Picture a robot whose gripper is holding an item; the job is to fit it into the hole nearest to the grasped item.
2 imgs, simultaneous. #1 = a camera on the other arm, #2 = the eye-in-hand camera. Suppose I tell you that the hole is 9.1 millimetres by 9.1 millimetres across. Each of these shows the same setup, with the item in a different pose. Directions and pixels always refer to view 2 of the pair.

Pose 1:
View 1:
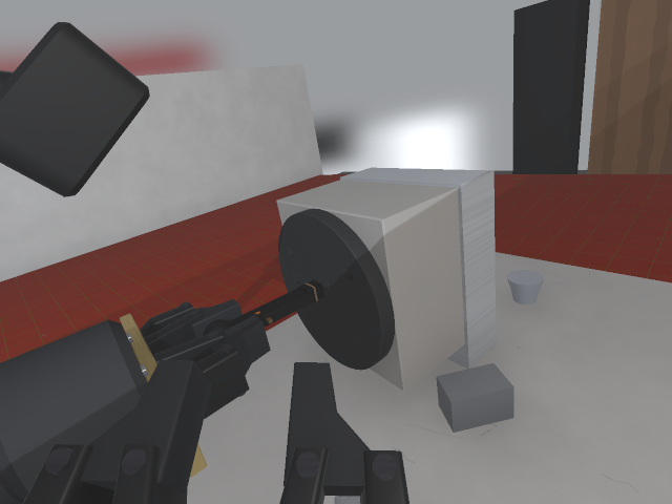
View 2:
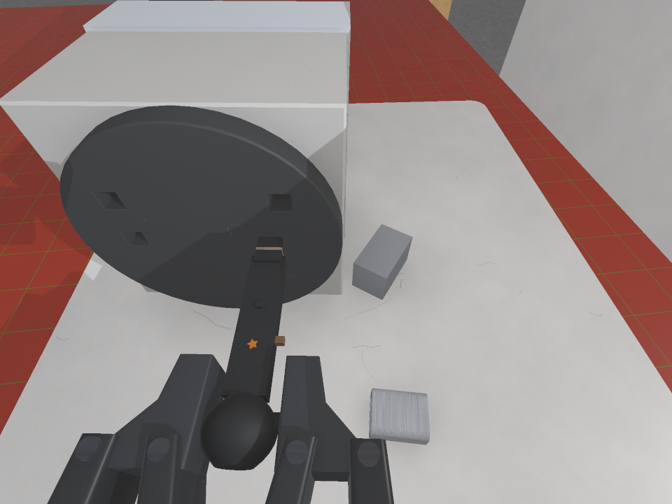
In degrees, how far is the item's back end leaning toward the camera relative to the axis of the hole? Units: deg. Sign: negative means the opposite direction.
0

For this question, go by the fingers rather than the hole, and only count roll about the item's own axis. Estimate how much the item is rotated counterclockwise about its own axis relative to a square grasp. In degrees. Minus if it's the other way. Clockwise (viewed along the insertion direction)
0

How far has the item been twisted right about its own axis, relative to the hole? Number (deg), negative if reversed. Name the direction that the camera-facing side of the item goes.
0

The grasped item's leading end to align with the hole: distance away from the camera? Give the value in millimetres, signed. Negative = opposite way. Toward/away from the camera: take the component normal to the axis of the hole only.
0
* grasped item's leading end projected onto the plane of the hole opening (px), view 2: x=280, y=203
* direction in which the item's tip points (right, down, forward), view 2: [0.02, -0.77, 0.63]

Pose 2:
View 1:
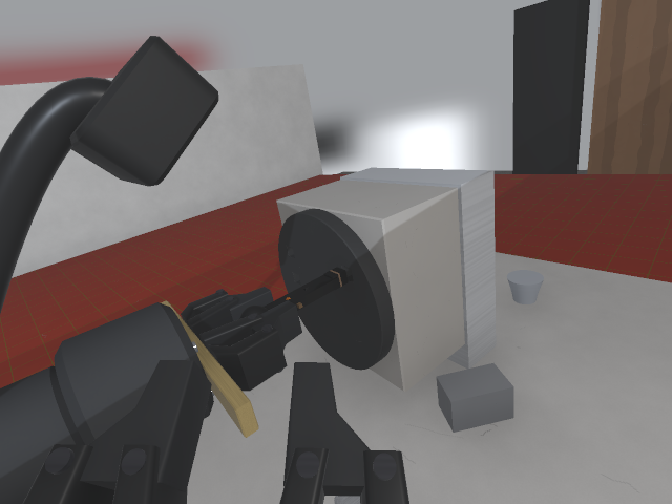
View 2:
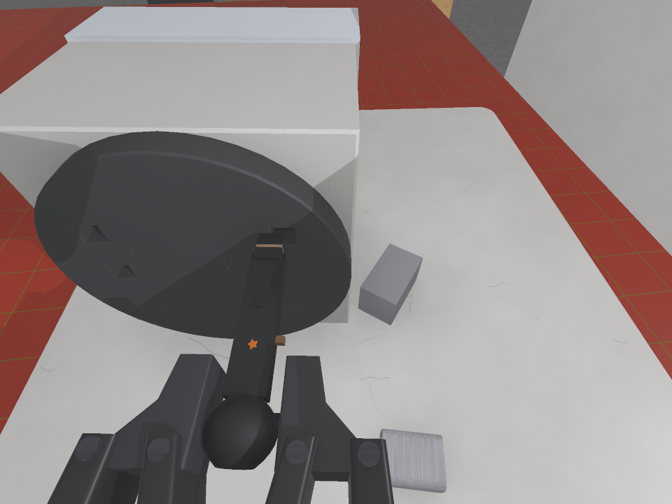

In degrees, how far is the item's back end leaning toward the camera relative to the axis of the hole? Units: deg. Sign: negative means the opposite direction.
-2

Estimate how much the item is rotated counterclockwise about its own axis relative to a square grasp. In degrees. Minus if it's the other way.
0

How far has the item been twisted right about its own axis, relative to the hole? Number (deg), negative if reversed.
0

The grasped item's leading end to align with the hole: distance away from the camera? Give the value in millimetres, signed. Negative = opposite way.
-2
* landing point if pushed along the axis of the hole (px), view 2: x=273, y=238
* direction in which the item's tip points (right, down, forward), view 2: [0.02, -0.80, 0.60]

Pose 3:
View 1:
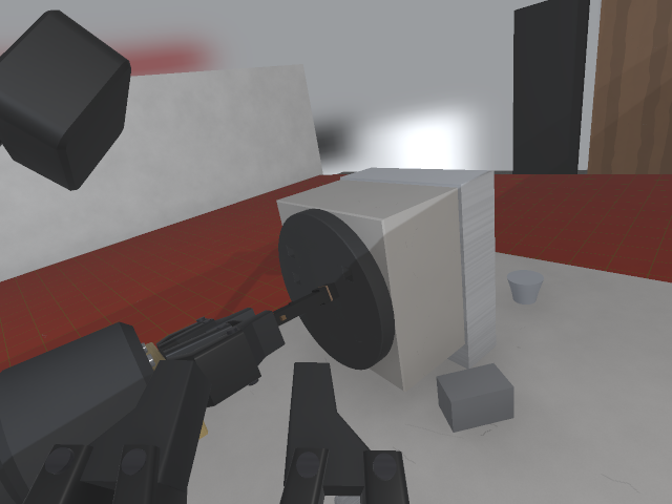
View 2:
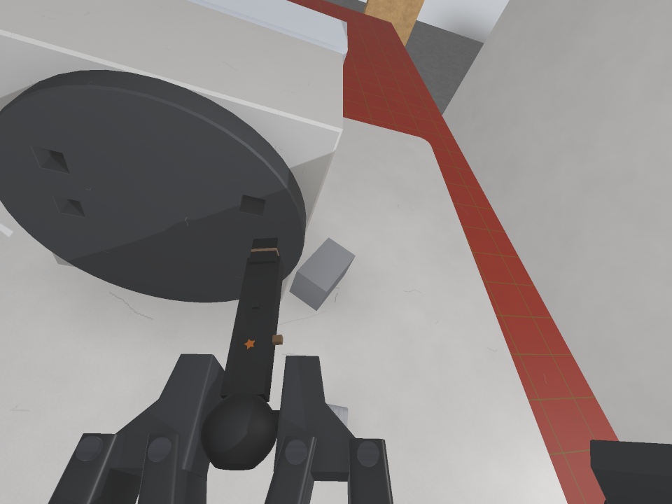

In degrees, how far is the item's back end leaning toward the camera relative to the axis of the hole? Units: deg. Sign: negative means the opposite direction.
1

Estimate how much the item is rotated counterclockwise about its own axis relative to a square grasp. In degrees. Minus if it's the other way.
4

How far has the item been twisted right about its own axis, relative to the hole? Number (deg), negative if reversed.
-21
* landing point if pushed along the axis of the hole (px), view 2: x=274, y=210
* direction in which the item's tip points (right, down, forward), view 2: [-0.01, -0.76, 0.65]
